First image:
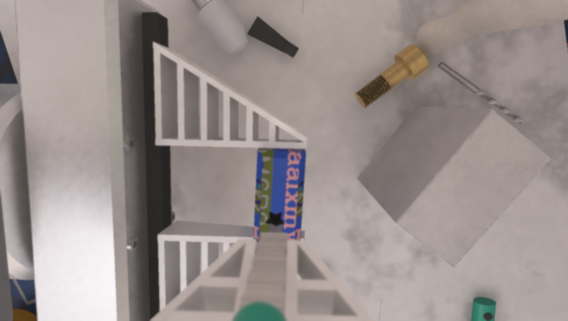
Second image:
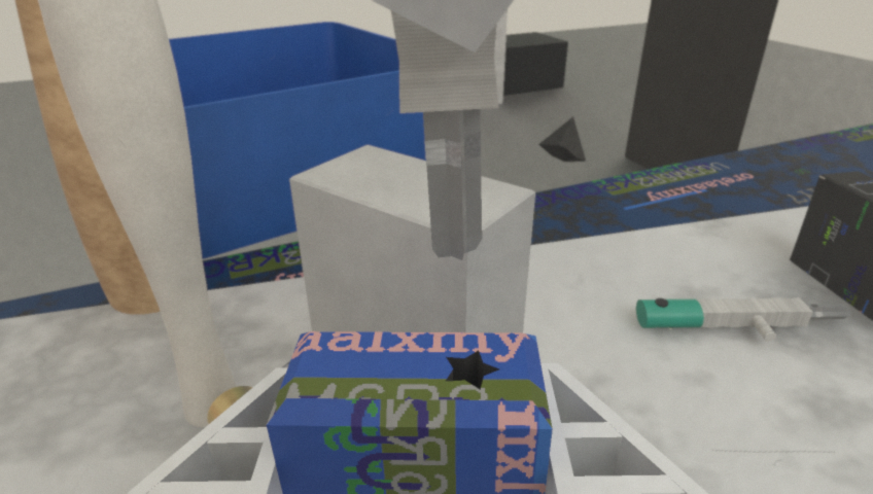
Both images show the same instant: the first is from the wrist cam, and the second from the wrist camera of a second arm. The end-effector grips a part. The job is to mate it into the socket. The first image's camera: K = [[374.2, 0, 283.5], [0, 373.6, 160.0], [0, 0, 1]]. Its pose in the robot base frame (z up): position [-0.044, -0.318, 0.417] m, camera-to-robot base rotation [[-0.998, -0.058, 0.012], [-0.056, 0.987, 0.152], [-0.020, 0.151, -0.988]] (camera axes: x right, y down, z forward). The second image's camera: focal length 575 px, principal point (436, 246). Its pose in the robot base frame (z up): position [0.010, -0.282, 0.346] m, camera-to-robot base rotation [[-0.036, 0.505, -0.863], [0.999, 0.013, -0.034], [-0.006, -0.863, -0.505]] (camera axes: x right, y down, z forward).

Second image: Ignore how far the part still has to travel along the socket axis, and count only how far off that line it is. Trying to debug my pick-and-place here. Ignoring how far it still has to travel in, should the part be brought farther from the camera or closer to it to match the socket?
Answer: Closer

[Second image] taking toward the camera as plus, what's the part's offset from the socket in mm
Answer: -1.1 mm

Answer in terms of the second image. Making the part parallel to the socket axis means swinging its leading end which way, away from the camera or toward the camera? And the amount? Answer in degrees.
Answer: 0°
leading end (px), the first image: (276, 230)
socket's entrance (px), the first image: (275, 220)
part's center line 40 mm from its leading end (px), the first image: (266, 295)
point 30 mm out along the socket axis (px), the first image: (269, 255)
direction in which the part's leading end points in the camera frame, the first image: [0.03, -0.10, 0.99]
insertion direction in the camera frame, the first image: [0.02, -0.14, 0.99]
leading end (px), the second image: (455, 250)
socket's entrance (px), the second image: (469, 369)
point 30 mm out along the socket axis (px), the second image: (473, 120)
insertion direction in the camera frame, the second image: [0.02, 0.86, 0.50]
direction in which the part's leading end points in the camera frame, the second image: [0.05, 0.86, 0.51]
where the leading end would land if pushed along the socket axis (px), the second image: (455, 362)
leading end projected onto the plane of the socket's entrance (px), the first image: (278, 215)

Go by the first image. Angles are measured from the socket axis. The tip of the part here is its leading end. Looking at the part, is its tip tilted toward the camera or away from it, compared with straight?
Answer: away

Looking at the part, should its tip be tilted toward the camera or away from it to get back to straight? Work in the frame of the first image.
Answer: toward
